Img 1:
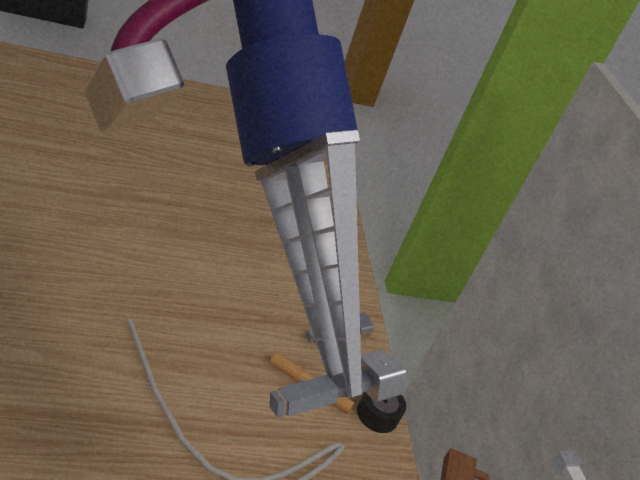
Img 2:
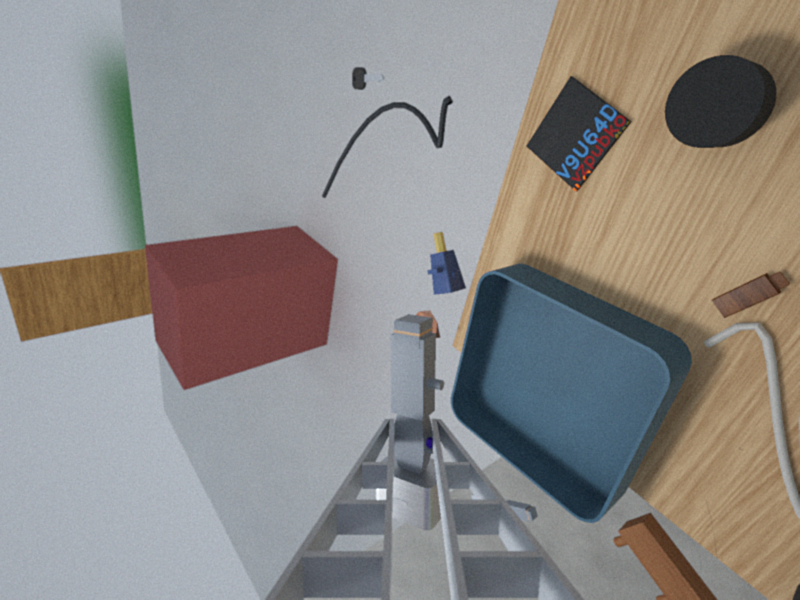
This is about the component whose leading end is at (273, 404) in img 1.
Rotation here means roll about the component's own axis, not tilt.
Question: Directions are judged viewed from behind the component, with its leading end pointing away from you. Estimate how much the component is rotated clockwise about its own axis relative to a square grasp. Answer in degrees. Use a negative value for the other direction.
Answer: -31

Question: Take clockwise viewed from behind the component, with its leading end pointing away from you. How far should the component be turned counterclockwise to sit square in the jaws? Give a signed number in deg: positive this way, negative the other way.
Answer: -31

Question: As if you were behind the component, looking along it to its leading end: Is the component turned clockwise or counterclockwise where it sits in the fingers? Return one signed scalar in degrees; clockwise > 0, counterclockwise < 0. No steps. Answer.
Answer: -31

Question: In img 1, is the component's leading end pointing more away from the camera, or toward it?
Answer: toward
